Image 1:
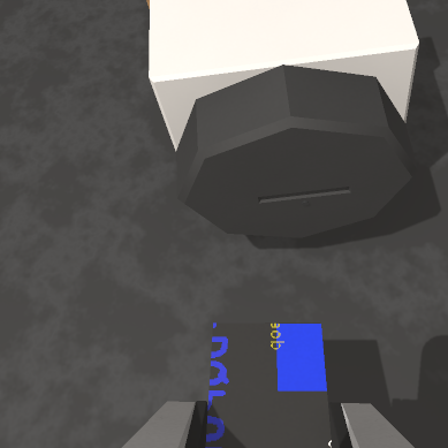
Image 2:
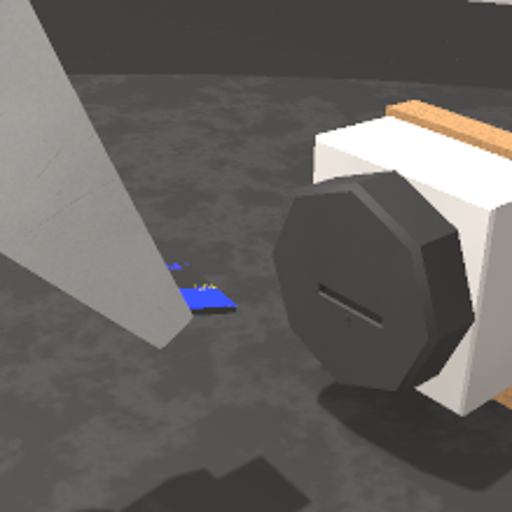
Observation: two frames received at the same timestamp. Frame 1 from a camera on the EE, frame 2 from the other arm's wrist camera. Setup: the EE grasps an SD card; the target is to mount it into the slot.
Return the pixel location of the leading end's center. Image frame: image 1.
(266, 325)
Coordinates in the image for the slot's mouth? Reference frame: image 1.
(304, 194)
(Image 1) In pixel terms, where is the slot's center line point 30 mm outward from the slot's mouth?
(320, 302)
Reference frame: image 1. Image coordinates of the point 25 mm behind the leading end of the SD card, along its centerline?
(268, 440)
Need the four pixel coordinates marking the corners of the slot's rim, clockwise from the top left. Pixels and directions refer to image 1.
(260, 197), (349, 187), (349, 191), (260, 202)
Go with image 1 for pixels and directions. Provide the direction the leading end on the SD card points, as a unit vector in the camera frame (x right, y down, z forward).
[0.03, -0.62, 0.78]
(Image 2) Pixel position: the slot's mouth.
(348, 304)
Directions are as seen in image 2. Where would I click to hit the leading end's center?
(210, 287)
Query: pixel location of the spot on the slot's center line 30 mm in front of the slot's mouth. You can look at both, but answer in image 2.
(267, 341)
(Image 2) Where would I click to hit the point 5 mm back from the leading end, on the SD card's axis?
(194, 287)
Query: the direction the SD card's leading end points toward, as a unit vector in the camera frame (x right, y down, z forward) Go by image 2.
[0.72, -0.07, 0.69]
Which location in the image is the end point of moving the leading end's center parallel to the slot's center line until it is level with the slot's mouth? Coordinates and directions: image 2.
(318, 245)
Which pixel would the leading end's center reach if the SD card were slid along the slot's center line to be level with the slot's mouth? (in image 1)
(252, 176)
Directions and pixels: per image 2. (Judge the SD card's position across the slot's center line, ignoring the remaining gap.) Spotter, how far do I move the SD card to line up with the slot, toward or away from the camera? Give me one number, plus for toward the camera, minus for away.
+2.3 mm
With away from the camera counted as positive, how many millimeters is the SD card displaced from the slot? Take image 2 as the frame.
2.3 mm
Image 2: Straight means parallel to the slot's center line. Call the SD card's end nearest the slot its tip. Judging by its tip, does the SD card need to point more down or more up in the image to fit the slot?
up
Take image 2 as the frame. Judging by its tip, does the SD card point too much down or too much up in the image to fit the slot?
down
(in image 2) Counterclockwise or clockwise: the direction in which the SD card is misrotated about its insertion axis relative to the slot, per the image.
clockwise
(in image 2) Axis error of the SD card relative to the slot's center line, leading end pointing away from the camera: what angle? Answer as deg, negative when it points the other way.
+7
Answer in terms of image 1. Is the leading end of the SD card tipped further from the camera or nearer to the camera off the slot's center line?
further
